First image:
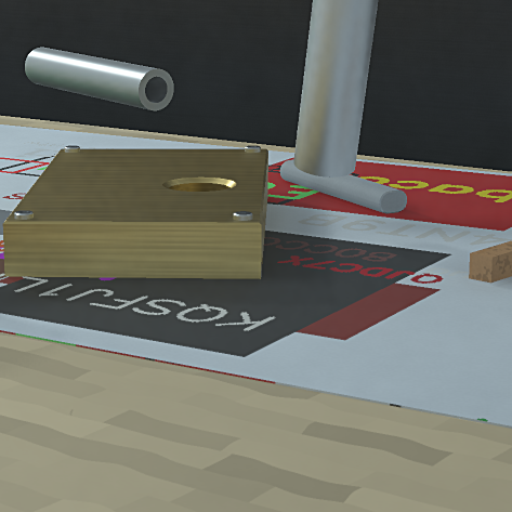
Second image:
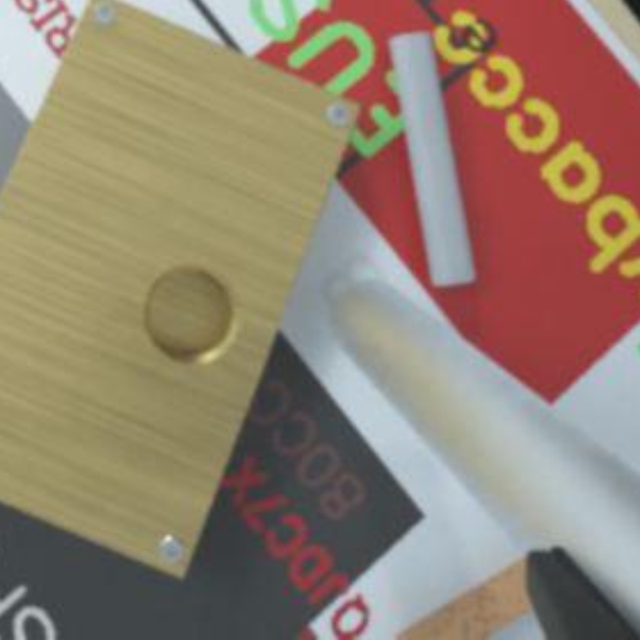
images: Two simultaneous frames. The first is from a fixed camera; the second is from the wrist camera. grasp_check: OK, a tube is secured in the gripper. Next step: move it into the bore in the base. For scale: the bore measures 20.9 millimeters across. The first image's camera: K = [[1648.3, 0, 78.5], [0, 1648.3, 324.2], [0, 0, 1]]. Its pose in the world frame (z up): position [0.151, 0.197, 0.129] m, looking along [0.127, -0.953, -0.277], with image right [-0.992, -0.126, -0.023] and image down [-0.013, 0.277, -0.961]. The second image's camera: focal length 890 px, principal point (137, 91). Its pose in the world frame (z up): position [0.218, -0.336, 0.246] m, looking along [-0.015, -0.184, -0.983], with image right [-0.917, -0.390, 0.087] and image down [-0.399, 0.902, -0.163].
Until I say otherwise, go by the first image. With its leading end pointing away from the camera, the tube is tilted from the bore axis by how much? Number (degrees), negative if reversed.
+12

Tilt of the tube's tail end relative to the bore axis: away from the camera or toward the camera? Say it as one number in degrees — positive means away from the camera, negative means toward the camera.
-12

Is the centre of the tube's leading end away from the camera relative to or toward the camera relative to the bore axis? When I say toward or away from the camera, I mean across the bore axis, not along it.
away

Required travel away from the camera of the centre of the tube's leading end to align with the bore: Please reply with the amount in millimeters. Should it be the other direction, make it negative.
-15

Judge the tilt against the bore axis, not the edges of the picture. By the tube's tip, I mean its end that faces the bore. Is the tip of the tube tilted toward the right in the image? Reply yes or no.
no

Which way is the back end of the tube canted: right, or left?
It's canted right.

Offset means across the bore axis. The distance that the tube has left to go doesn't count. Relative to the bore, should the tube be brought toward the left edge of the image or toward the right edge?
It should be brought toward the left edge.
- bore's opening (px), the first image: (199, 184)
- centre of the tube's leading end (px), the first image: (324, 164)
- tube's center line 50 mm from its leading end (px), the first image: (343, 19)
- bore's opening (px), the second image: (192, 313)
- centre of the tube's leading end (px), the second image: (369, 319)
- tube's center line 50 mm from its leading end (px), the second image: (461, 404)
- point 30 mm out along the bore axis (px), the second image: (213, 325)
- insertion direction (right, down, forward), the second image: [-0.09, 0.16, 0.98]
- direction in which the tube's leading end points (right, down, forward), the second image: [-0.09, -0.07, 0.99]
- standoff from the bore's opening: 4 mm
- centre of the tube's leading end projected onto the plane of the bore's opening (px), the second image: (364, 318)
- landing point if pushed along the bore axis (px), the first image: (324, 175)
